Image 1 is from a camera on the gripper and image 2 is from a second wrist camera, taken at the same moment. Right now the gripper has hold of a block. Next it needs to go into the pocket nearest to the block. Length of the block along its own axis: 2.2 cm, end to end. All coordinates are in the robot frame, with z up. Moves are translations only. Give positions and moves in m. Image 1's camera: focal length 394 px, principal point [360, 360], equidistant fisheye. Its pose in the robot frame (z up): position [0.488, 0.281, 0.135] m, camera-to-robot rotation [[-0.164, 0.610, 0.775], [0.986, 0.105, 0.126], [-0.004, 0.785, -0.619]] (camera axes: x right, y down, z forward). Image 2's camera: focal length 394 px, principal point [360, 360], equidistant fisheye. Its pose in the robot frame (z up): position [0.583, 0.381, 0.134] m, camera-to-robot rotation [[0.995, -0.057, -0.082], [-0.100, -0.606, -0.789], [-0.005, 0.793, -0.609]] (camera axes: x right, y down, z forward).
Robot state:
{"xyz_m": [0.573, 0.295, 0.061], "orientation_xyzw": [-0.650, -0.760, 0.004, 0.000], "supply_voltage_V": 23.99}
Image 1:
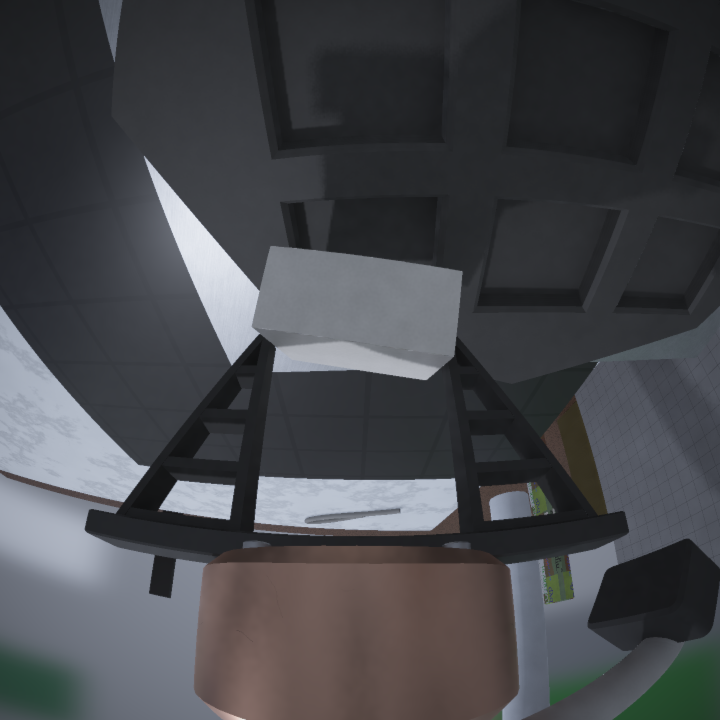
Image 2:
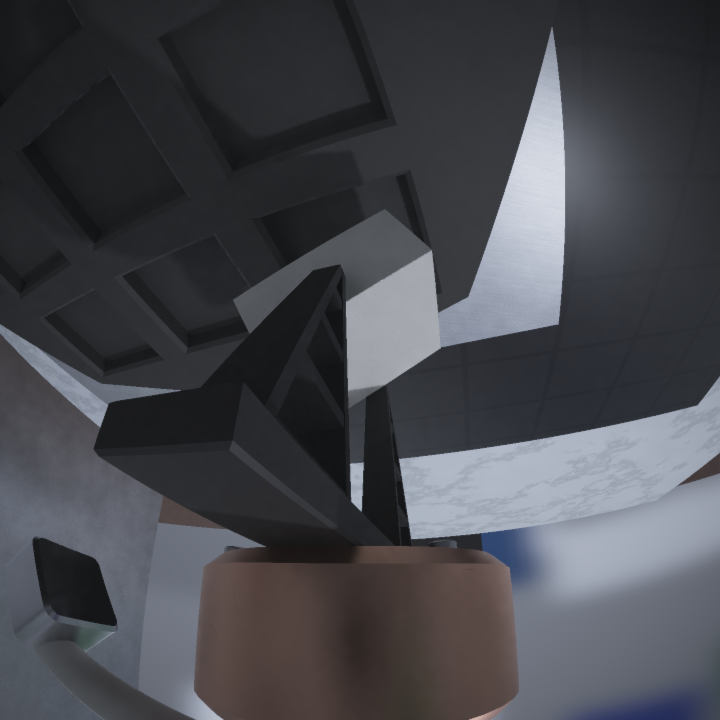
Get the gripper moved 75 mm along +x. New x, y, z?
[0.648, 0.295, 0.061]
